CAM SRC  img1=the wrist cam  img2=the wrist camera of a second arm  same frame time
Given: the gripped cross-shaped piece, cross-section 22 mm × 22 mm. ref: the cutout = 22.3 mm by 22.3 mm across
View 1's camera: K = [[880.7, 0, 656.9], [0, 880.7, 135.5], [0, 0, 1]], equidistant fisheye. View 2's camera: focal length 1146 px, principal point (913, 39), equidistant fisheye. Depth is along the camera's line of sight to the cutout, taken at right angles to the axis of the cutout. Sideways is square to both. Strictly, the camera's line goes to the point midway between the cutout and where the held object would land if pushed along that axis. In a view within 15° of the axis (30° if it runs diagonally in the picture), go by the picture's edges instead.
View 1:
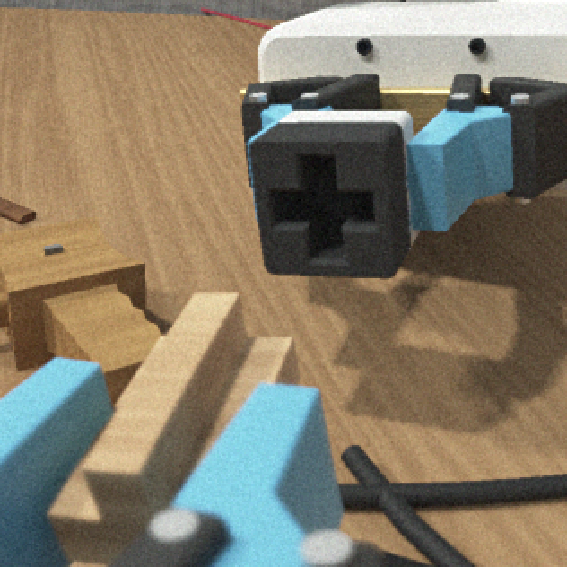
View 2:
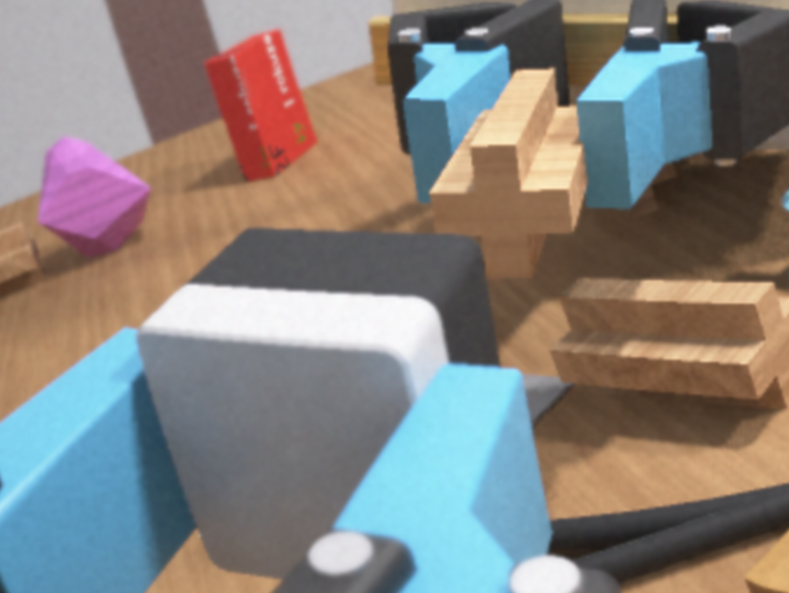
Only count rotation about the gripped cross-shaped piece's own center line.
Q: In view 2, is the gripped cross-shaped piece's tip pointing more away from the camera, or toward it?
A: toward
